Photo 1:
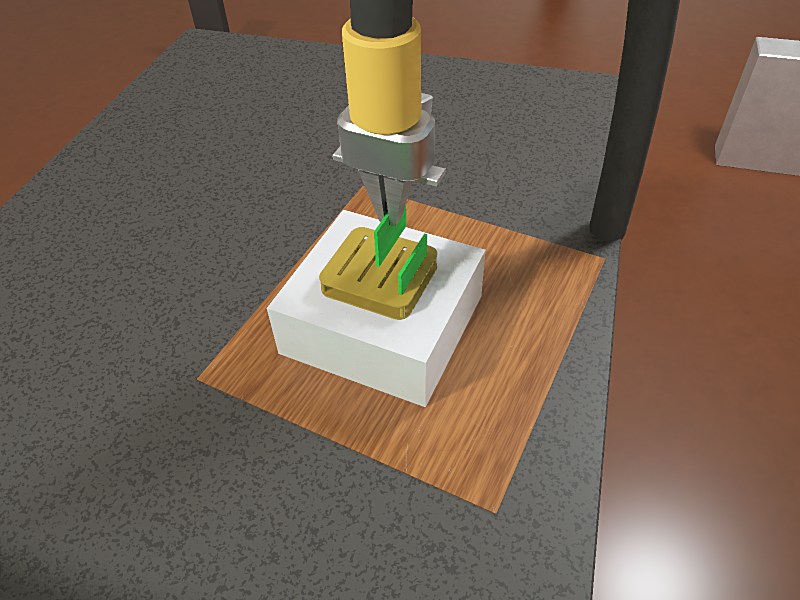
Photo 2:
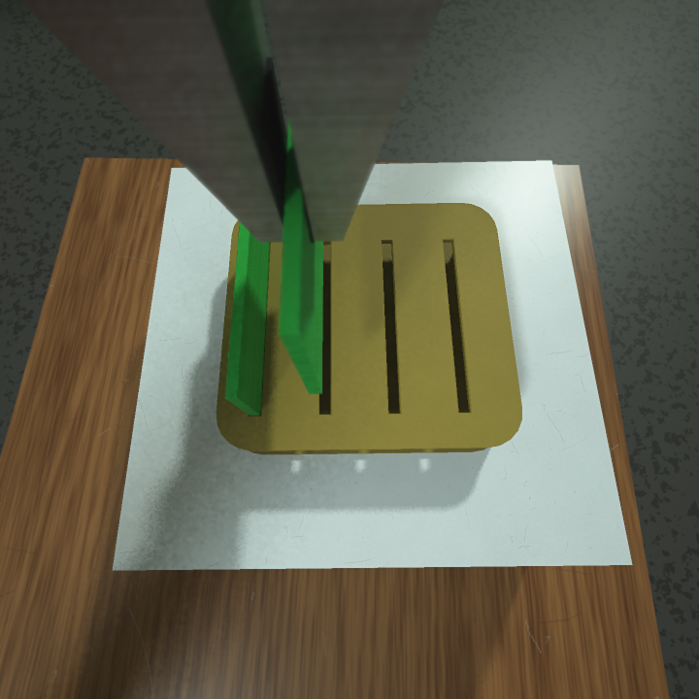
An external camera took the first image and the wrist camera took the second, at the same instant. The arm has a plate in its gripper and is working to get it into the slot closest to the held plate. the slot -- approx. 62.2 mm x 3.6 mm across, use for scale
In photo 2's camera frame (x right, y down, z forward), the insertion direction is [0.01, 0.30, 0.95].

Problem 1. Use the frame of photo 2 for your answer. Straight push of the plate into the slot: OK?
Yes. It's lined up and straight, so slide it straight in.
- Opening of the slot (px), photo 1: (392, 266)
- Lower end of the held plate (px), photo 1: (391, 245)
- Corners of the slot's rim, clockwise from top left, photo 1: (404, 246), (407, 247), (380, 288), (377, 287)
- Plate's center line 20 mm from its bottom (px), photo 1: (391, 229)
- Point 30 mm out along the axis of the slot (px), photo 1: (391, 244)
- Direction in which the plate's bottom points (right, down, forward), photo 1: [0.03, 0.67, 0.74]
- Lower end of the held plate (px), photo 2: (317, 281)
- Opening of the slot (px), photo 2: (325, 322)
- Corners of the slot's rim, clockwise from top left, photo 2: (320, 241), (330, 241), (330, 414), (318, 414)
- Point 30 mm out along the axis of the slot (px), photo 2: (317, 279)
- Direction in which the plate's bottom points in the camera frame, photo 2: [0.01, 0.30, 0.95]
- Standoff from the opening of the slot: 28 mm
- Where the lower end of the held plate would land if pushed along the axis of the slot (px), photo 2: (324, 321)
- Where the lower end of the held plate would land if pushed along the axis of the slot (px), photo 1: (392, 266)
